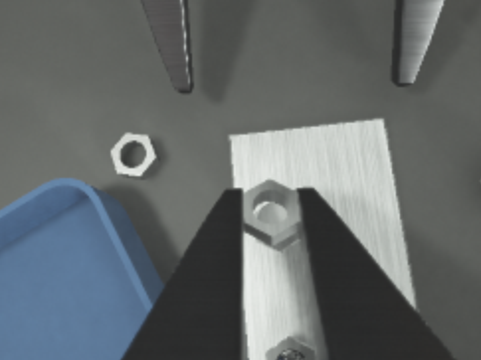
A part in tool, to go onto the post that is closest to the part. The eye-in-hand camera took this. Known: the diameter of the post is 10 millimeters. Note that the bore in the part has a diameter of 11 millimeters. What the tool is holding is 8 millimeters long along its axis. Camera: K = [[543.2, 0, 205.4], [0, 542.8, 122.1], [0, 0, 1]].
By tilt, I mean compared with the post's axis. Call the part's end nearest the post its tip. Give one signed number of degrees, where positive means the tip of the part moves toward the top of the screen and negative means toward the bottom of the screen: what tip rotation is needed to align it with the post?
15
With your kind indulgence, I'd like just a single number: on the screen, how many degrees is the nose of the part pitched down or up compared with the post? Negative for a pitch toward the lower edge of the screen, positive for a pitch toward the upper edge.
-15°
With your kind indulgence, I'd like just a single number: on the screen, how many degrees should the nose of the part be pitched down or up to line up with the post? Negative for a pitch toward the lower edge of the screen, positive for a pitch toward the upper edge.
+15°
